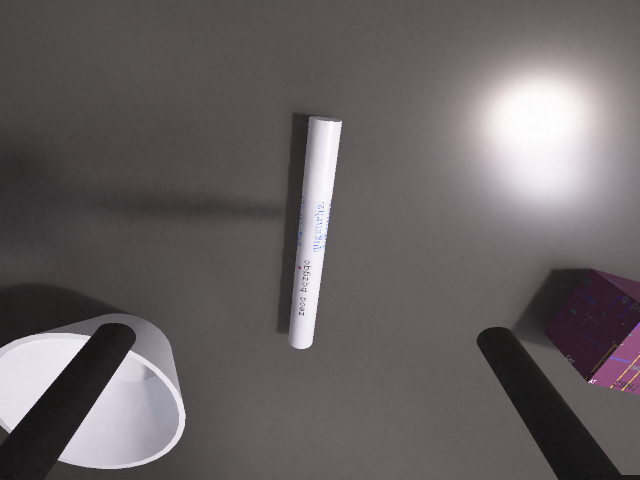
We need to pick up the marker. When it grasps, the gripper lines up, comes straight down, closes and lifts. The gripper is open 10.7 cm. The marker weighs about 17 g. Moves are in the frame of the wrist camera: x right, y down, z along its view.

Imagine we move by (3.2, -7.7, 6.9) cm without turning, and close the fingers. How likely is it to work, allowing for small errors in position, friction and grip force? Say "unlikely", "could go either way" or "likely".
could go either way
